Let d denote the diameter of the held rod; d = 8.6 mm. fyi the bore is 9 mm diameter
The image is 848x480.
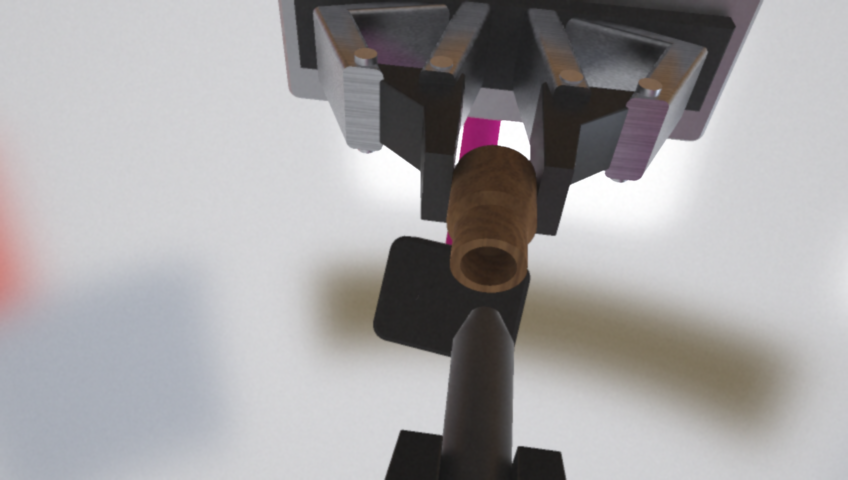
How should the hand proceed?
It's lined up and straight, so guide it straight in.

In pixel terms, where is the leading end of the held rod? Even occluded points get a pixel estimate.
[485, 316]

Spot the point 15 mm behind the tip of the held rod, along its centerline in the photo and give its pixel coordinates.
[479, 407]

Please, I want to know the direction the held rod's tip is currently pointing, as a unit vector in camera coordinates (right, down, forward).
[0.12, -0.69, 0.71]

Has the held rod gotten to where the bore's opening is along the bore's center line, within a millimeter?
no

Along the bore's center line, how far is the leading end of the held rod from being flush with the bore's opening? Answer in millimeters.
10.0 mm

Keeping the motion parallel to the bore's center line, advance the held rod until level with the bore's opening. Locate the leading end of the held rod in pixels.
[488, 266]
